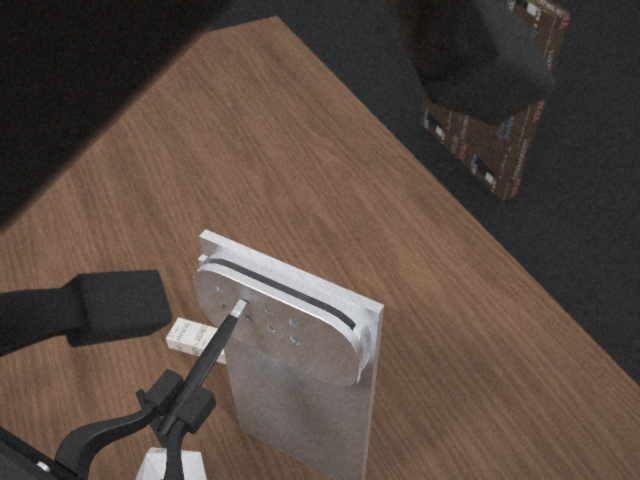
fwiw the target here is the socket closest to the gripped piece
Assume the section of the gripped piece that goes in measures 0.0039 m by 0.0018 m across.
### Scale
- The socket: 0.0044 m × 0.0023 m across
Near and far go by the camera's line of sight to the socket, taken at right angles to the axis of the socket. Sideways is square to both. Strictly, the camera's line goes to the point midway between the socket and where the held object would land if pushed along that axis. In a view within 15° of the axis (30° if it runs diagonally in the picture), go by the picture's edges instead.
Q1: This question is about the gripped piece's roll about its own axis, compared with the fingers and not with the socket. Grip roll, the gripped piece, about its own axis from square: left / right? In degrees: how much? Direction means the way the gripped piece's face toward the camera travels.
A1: Unclear from this view: somewhere between 16.0° left and 35.0° right. A closer look or another angle would help.

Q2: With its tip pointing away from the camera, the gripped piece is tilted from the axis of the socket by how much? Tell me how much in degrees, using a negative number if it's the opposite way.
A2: -15.1

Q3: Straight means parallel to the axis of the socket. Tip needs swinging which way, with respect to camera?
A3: Away from the camera.

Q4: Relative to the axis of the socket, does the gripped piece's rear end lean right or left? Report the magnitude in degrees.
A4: 7.4° right

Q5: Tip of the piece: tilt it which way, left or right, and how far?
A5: 7.4° to the right

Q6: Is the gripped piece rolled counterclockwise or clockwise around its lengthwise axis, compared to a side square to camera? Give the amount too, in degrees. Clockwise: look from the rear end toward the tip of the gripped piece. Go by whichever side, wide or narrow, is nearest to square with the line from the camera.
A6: Hard to tell from this view: probably between 9.0° clockwise and 42.0° counterclockwise. I'd look again from closer, or from another side.

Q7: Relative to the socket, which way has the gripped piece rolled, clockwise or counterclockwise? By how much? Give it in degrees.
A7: Can't tell exactly from this view: probably between 15.0° clockwise and 35.0° counterclockwise. I'd look again from closer, or from another side.

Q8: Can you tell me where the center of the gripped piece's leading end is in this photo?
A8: x=243, y=301

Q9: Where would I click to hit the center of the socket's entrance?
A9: x=244, y=300

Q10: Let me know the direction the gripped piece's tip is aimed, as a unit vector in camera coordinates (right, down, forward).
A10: [0.47, -0.80, 0.37]

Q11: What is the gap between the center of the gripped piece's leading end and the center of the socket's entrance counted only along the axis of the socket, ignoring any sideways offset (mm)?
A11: 1

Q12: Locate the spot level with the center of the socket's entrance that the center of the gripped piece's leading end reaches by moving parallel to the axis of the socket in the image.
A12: x=244, y=300
